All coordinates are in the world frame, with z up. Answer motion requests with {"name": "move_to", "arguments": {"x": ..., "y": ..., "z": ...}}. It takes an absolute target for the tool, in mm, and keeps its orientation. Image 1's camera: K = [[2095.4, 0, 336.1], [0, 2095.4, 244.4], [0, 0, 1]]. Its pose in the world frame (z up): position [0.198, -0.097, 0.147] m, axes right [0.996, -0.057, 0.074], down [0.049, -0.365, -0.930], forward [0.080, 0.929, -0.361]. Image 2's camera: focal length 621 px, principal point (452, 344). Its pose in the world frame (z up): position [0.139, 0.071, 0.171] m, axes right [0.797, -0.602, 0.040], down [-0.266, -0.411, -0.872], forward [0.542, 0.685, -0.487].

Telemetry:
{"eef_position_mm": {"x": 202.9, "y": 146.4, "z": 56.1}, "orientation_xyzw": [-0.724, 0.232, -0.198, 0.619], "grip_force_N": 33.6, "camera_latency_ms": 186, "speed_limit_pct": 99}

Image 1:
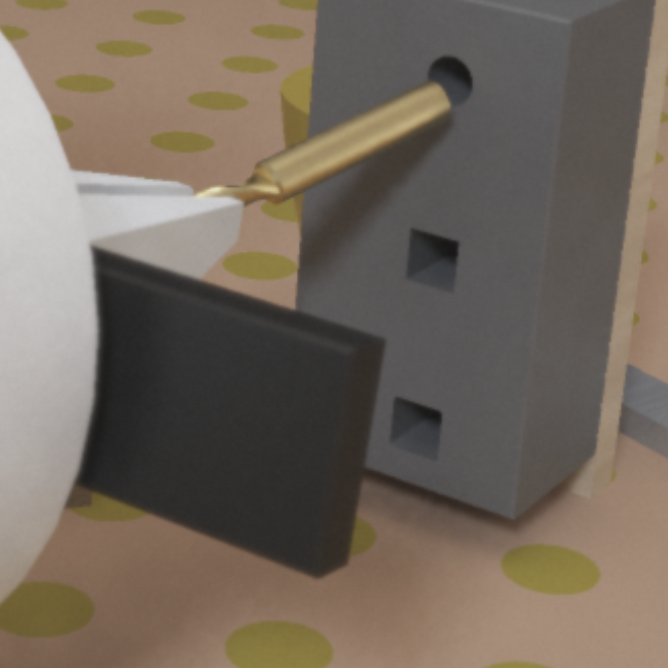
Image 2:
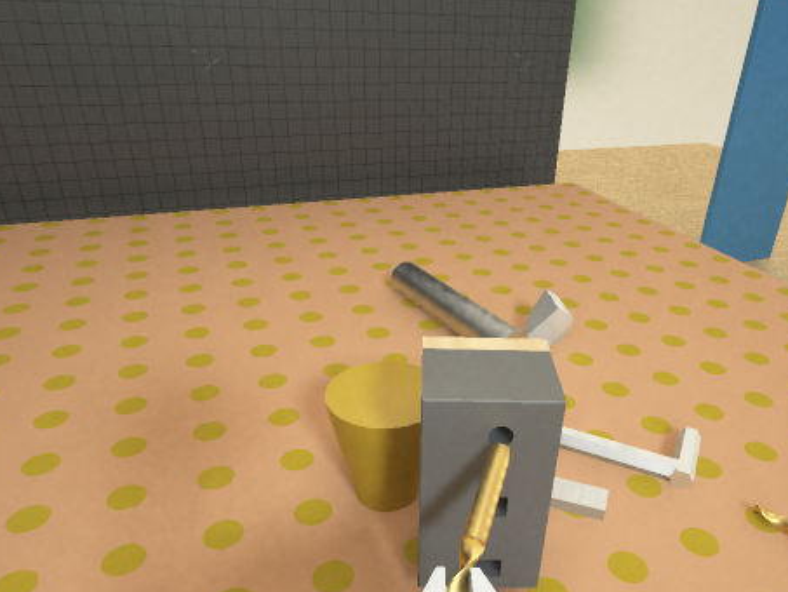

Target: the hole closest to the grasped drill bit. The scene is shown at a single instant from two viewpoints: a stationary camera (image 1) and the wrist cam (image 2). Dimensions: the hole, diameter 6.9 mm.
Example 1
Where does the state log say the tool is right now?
{"x": 202.9, "y": 146.4, "z": 56.1}
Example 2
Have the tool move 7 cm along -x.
{"name": "move_to", "arguments": {"x": 132.9, "y": 146.4, "z": 56.1}}
